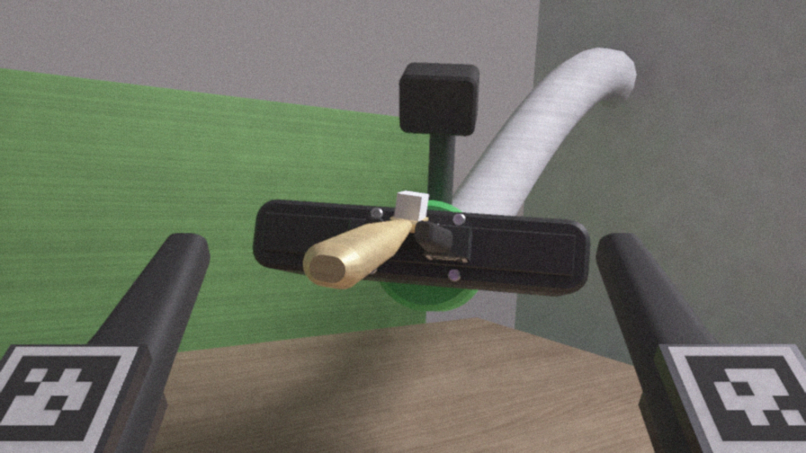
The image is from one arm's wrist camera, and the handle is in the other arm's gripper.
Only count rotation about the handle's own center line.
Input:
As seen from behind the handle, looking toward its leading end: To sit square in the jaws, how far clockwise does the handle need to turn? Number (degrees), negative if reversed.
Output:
+5

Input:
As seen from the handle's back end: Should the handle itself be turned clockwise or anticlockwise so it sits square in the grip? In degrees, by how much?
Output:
clockwise, 5 deg
